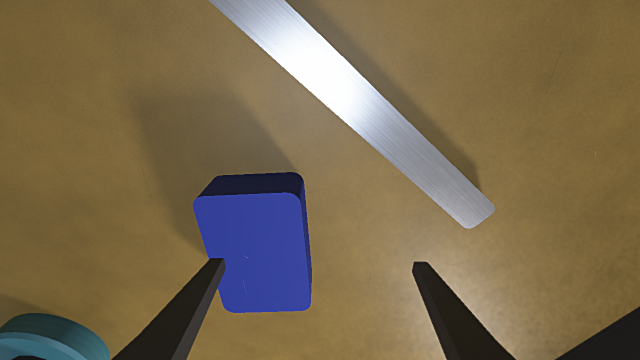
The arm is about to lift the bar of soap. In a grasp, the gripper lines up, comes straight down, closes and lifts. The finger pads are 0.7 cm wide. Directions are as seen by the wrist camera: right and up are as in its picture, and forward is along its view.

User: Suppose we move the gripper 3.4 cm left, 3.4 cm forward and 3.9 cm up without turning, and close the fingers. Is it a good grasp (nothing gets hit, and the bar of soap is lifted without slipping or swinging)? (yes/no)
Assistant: no

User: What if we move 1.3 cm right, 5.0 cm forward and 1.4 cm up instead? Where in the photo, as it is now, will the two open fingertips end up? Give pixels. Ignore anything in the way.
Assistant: [274, 215] and [405, 217]

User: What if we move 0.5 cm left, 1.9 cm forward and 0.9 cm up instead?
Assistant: [228, 234] and [389, 236]

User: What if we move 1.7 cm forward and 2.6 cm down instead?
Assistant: [237, 302] and [400, 305]

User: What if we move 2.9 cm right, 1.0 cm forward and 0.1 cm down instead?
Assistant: [292, 258] and [464, 261]

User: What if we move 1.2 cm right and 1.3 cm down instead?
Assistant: [251, 292] and [439, 295]

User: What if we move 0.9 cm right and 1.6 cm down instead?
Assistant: [244, 300] and [432, 303]

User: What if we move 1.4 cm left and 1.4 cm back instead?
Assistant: [174, 274] and [389, 278]

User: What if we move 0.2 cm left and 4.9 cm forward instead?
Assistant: [249, 237] and [381, 240]
